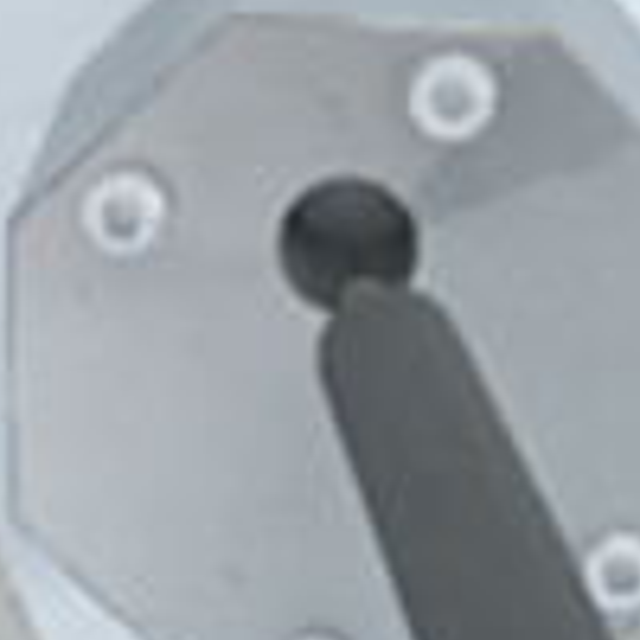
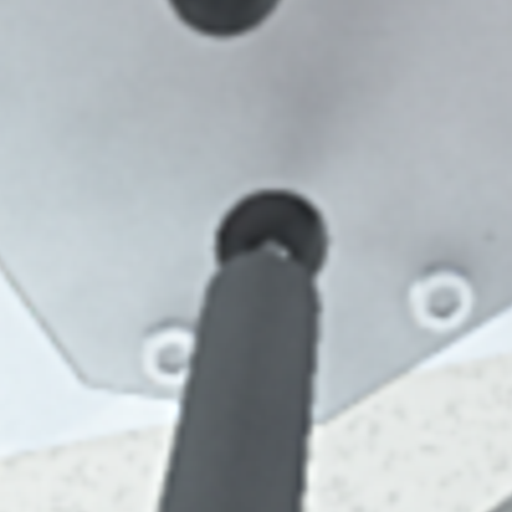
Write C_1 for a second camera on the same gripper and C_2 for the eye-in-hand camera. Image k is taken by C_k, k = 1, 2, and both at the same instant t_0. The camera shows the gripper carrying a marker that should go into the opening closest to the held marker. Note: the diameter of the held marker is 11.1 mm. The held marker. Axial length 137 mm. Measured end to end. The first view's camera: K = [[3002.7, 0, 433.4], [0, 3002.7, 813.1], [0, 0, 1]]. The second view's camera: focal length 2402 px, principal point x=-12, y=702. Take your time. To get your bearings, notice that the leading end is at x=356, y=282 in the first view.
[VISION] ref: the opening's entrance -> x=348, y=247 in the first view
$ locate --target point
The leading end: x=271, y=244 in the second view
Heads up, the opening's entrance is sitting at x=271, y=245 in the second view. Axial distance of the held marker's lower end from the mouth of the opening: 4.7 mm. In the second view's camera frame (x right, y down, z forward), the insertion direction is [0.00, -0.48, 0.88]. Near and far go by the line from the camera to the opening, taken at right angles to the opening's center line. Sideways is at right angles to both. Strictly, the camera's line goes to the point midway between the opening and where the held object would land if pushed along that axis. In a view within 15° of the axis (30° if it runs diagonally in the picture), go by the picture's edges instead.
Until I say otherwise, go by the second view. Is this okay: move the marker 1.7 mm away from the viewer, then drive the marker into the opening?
No. Tilt the marker's tail end 7.9 degrees to the right and 3.1 degrees away from the viewer, pivoting on its leading end. Then make that move, and guide it straight in.
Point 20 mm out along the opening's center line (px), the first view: x=341, y=325
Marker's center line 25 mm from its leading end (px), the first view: x=399, y=380
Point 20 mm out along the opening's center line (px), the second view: x=293, y=310
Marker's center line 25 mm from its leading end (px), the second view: x=258, y=328
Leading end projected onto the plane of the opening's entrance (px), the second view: x=266, y=230
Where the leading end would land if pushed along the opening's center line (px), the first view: x=358, y=264
